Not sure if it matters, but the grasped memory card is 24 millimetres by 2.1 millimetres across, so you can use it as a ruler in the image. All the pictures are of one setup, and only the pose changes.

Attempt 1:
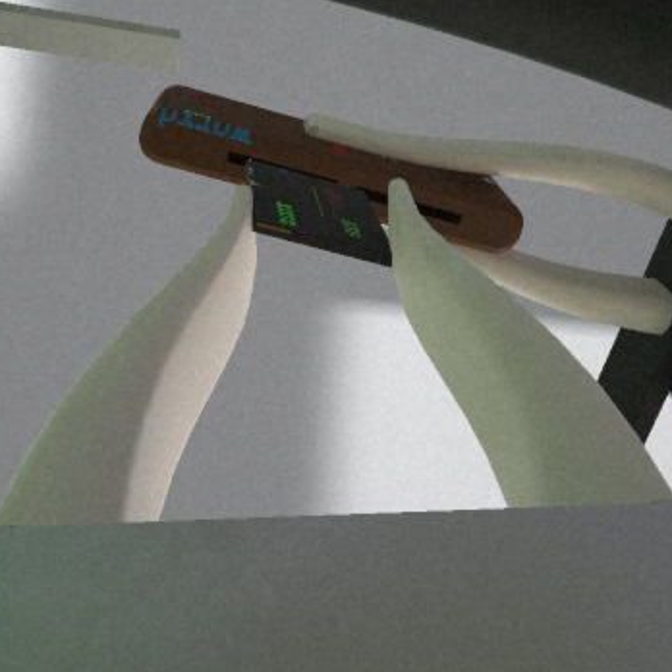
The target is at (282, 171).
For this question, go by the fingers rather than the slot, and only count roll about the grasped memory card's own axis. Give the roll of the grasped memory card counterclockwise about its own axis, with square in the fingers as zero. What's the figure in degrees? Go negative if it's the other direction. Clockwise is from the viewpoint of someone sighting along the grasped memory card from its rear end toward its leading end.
-21
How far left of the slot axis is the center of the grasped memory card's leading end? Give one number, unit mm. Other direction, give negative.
-4.4
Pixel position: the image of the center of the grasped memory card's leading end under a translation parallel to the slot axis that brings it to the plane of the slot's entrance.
(302, 157)

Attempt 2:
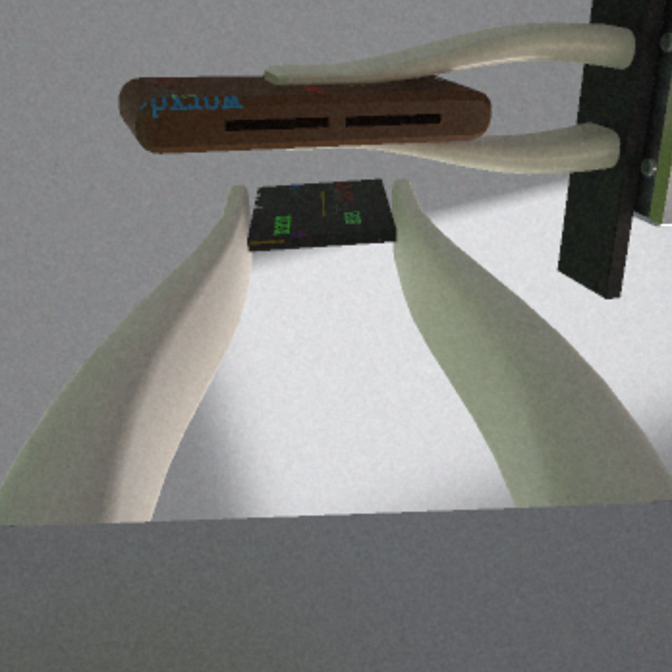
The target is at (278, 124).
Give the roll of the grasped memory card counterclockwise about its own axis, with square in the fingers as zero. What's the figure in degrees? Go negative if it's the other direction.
2
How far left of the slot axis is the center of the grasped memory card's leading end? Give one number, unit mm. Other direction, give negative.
0.7
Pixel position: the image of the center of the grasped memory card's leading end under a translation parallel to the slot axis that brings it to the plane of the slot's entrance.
(275, 152)

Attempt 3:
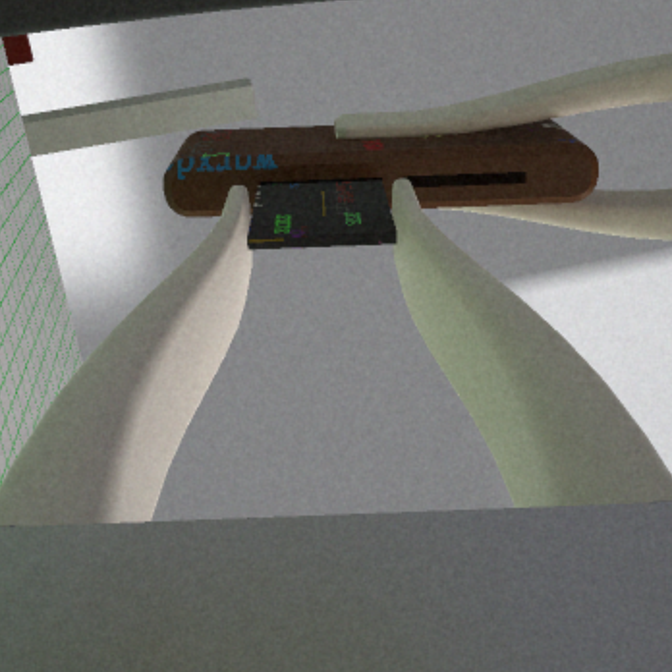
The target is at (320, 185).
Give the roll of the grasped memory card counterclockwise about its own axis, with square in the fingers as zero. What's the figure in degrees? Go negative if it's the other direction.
0
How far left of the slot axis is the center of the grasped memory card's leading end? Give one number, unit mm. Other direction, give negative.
0.0
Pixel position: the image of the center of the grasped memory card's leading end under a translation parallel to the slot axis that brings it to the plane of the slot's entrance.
(320, 185)

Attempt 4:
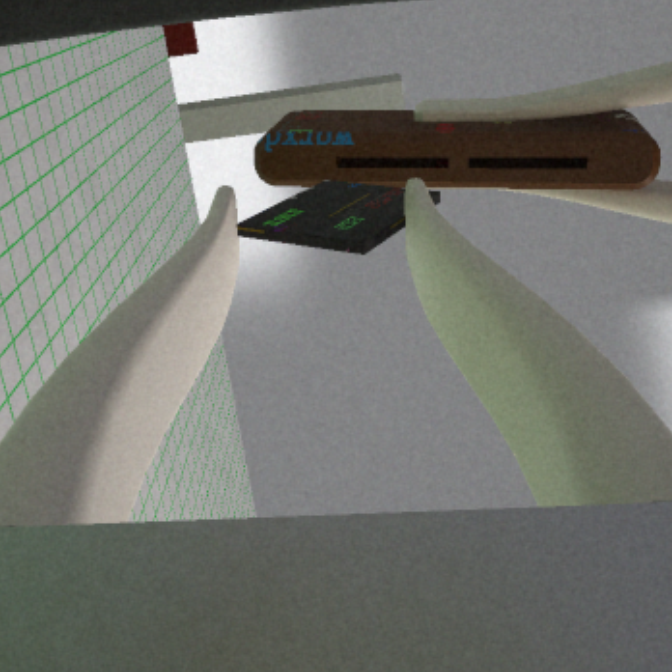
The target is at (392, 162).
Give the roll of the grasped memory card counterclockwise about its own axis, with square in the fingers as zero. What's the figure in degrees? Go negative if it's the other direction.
0
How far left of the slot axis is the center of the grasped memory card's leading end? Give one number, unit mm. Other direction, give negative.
0.0
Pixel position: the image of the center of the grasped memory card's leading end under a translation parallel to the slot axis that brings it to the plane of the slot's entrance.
(392, 162)

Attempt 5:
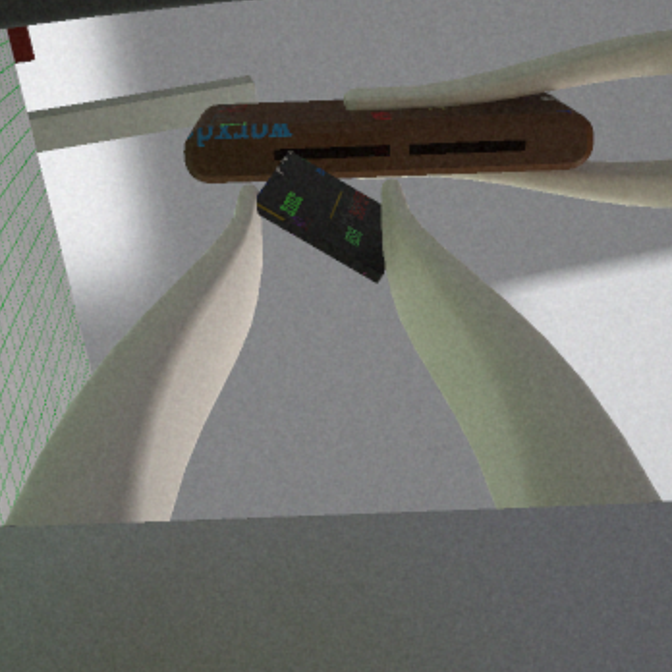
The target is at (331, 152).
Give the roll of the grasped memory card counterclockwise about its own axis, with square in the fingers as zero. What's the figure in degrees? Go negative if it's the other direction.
-31
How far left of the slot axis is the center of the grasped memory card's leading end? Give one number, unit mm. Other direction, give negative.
-1.4
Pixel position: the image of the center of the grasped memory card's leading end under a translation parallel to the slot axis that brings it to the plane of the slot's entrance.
(338, 167)

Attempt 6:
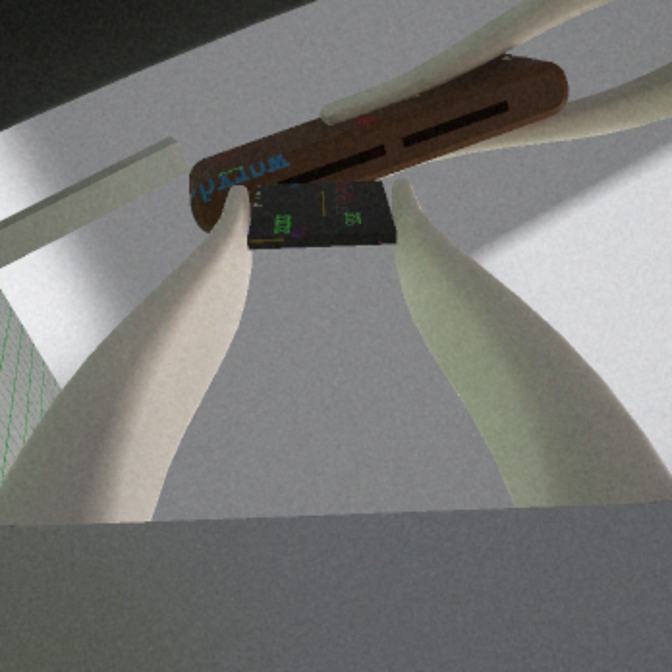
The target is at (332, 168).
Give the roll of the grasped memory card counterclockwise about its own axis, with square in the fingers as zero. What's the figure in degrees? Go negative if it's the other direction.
0
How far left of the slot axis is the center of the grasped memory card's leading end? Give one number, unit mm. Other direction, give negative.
5.0
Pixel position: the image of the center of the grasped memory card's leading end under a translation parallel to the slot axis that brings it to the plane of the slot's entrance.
(308, 171)

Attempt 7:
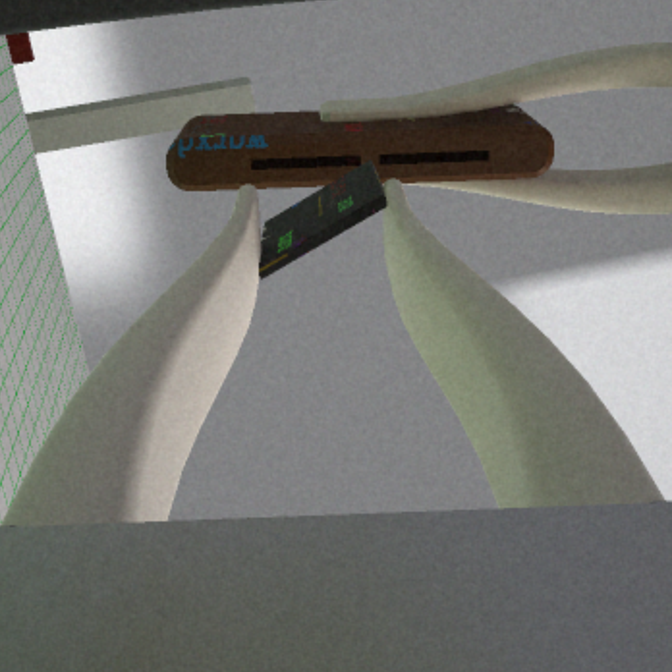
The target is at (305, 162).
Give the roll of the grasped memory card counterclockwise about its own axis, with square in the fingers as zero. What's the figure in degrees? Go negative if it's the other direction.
29
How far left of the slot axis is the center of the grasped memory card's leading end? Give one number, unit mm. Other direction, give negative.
-2.9
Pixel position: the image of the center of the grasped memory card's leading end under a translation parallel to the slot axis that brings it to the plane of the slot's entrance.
(319, 165)

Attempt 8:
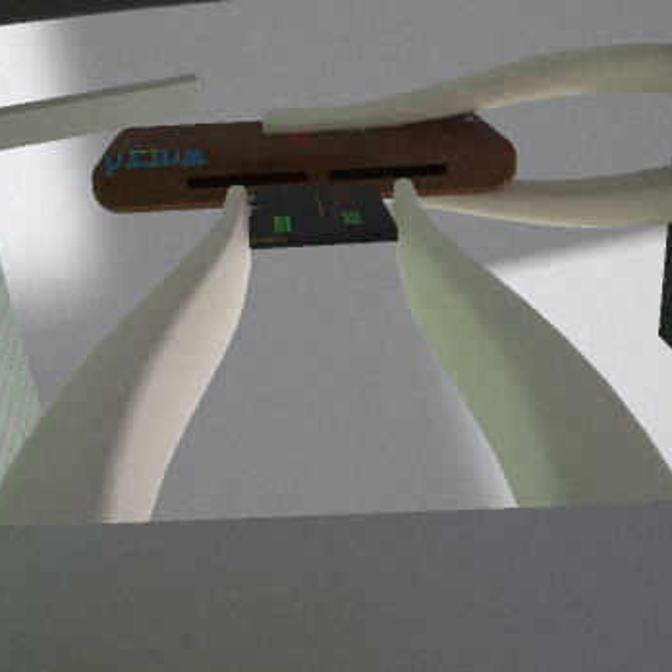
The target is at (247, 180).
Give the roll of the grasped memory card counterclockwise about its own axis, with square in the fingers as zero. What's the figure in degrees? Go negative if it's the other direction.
0
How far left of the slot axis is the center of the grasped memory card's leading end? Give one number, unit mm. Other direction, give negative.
-12.5
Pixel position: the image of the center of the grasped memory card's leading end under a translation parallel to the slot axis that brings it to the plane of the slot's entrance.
(310, 182)
